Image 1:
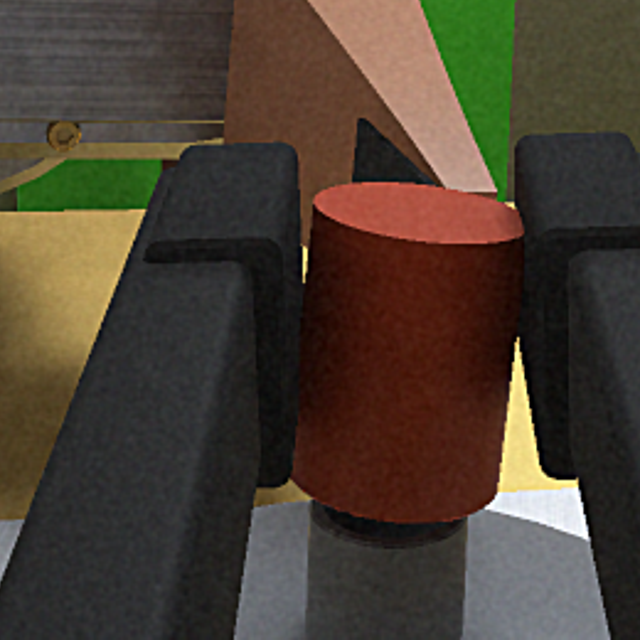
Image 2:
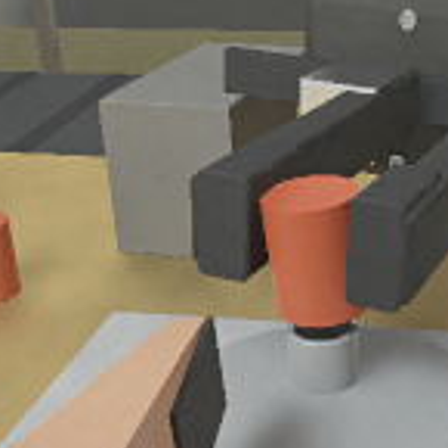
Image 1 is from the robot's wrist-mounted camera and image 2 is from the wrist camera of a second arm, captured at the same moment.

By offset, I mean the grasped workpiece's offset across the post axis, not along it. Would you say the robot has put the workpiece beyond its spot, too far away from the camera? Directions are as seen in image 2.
Yes
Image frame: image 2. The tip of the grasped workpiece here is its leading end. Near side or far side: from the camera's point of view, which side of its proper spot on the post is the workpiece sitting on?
Far side
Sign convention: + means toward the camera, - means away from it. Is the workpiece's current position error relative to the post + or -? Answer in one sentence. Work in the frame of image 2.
The error is -.
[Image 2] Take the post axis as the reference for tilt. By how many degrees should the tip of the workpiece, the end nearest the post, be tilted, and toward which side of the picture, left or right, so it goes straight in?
5° to the left
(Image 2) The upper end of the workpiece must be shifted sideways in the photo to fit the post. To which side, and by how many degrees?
Right, 5°
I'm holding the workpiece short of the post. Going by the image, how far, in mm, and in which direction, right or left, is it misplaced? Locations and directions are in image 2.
0.6 mm, right
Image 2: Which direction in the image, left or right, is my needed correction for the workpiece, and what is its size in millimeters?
Left, 0.6 mm
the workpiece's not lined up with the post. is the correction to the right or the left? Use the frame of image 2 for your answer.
to the left
